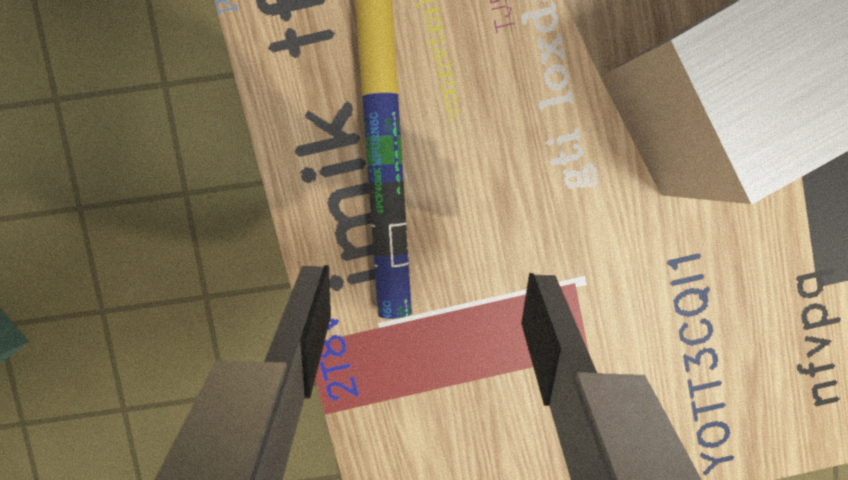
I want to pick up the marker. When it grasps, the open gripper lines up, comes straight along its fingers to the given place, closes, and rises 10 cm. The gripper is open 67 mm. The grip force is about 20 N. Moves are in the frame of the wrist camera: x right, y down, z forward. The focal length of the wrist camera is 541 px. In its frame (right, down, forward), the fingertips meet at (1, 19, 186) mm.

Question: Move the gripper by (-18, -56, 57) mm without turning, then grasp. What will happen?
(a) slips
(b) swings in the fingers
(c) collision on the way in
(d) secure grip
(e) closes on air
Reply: d

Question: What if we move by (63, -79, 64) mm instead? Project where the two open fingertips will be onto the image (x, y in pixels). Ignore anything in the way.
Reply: (490, 106) and (634, 112)

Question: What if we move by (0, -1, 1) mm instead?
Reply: (330, 289) and (524, 296)
